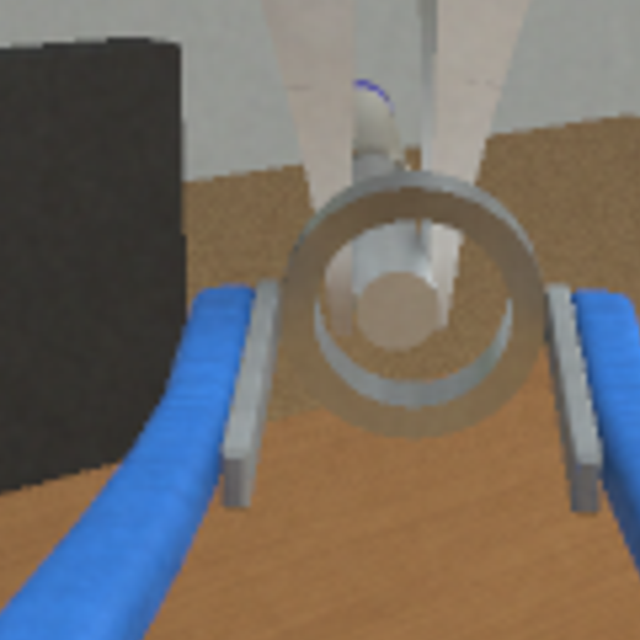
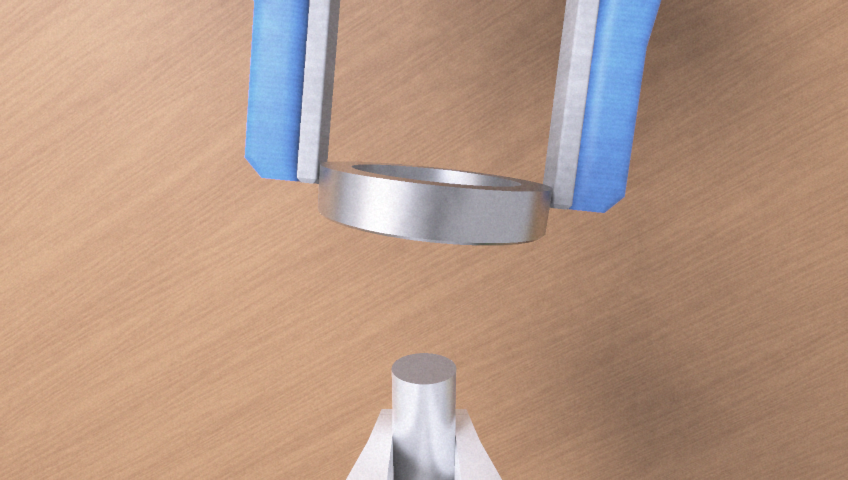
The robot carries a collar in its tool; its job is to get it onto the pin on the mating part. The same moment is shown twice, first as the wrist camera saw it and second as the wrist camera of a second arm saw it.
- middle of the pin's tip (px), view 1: [398, 310]
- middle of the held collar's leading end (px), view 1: [413, 293]
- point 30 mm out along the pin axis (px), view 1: [425, 436]
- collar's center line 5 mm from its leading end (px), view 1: [412, 314]
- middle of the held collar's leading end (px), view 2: [431, 219]
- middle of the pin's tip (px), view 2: [424, 367]
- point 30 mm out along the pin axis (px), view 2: [424, 167]
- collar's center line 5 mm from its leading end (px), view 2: [436, 175]
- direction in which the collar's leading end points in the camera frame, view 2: [-0.10, 0.97, 0.21]
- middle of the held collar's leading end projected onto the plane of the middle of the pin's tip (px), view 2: [430, 416]
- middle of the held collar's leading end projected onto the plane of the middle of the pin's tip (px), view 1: [391, 207]

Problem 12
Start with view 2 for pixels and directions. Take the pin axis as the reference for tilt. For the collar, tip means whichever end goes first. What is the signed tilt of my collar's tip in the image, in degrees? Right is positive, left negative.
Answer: -6°

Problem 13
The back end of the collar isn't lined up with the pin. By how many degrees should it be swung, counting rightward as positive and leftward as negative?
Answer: -6°

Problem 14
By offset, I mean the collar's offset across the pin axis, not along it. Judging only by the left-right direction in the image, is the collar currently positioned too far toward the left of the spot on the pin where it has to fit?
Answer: No

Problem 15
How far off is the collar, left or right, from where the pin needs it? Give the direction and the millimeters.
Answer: 1.0 mm right

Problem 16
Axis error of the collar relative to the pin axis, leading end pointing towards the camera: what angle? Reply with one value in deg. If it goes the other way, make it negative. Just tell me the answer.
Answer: 1

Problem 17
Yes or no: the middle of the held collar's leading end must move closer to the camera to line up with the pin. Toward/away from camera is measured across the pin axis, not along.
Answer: no

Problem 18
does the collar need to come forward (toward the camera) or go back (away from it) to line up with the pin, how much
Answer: back, 12.6 mm
